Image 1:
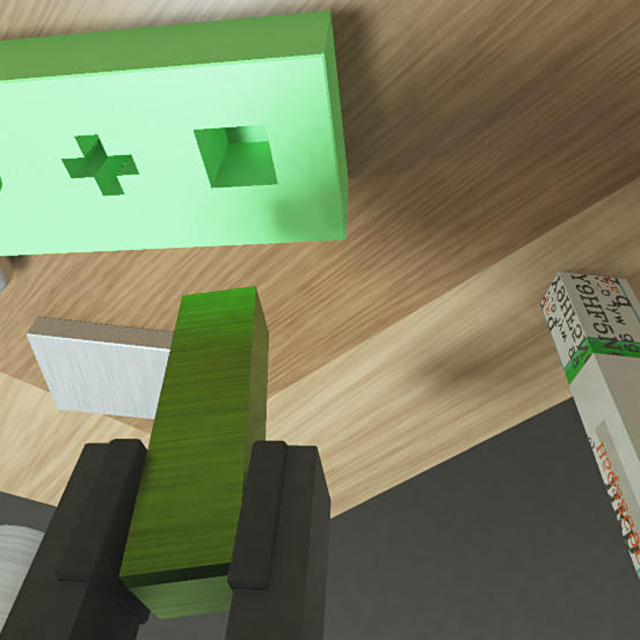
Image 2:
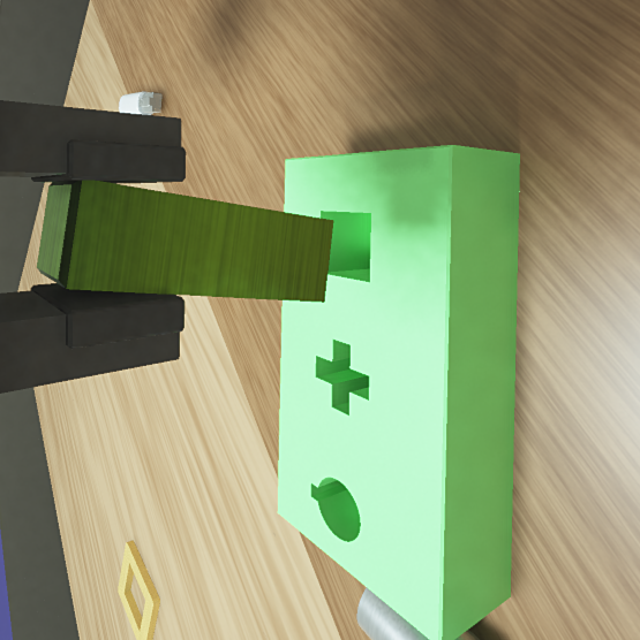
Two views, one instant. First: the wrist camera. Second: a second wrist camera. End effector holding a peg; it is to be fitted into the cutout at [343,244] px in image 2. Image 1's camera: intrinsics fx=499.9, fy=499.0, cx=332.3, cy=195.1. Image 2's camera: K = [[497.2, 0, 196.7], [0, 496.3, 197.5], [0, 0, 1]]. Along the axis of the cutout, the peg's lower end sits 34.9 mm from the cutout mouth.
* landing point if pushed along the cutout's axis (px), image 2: (405, 251)
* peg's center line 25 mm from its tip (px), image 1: (216, 408)
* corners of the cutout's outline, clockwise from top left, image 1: (192, 129), (265, 124), (278, 184), (211, 188)
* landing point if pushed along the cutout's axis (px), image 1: (252, 216)
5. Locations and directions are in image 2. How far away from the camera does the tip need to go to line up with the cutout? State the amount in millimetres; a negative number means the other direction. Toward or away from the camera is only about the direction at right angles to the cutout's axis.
20.4
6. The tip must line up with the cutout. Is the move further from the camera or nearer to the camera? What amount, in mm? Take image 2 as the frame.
20.4 mm further
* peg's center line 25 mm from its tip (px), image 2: (209, 246)
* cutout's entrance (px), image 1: (236, 158)
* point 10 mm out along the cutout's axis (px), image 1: (229, 180)
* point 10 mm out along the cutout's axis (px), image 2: (318, 245)
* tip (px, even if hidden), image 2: (305, 257)
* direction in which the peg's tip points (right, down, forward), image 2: [0.86, 0.14, 0.50]
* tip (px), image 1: (227, 311)
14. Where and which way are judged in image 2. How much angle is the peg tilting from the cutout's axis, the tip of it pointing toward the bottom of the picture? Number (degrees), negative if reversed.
7.1
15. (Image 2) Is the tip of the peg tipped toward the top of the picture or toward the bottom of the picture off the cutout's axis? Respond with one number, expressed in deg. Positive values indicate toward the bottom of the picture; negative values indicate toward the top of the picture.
7.1
